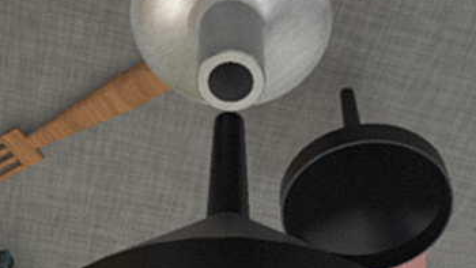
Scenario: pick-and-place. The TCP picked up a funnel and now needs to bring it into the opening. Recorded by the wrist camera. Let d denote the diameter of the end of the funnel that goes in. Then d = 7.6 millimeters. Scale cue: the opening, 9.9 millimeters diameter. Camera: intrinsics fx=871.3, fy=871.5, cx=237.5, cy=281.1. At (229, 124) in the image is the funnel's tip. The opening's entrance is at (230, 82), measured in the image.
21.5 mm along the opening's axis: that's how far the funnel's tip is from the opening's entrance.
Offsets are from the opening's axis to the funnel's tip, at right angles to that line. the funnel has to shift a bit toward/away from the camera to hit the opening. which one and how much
away, 3.8 mm
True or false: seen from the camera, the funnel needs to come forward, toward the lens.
False
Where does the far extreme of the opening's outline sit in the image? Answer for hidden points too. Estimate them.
(230, 102)
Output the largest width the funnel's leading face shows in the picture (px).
31 px
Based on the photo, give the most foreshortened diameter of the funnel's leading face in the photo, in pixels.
26 px
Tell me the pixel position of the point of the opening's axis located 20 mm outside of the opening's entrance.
(230, 136)
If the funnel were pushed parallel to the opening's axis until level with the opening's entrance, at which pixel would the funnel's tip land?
(229, 66)
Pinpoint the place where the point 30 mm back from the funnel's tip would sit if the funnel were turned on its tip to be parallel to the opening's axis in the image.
(227, 226)
